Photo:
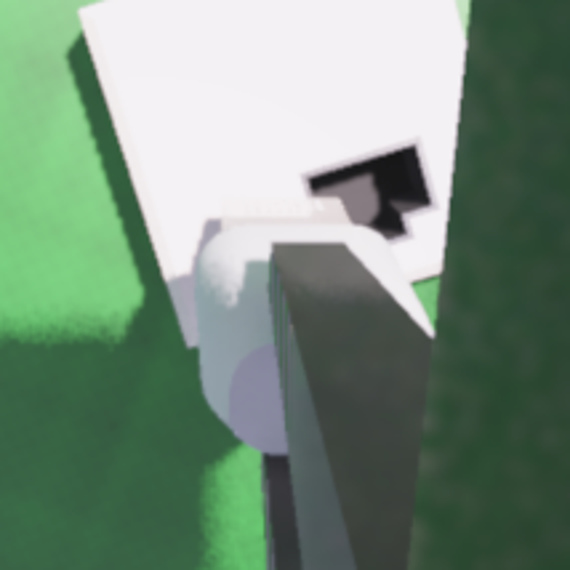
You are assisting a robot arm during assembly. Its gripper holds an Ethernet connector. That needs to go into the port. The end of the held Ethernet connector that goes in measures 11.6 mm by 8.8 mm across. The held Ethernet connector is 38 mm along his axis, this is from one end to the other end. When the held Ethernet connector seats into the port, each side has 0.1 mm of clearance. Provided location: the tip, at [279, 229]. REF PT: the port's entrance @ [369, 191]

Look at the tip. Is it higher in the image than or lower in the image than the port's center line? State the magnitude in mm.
Lower, 3.0 mm
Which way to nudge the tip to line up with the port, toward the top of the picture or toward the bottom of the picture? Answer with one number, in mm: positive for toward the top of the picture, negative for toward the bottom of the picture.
3.0
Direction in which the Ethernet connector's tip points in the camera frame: [0.00, -0.44, 0.90]
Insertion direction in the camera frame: [0.06, -0.26, 0.96]
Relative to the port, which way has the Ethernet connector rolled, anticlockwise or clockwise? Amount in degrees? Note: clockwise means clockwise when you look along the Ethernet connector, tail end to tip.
Clockwise, 18.3°
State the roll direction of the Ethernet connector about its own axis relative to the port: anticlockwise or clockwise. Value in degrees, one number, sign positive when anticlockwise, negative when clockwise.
-18.3
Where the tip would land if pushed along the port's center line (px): [276, 219]
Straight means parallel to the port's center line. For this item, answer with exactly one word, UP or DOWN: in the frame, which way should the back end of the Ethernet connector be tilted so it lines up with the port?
UP
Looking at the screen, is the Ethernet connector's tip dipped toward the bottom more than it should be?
No
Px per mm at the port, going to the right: 9.5
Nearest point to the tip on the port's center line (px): [377, 200]
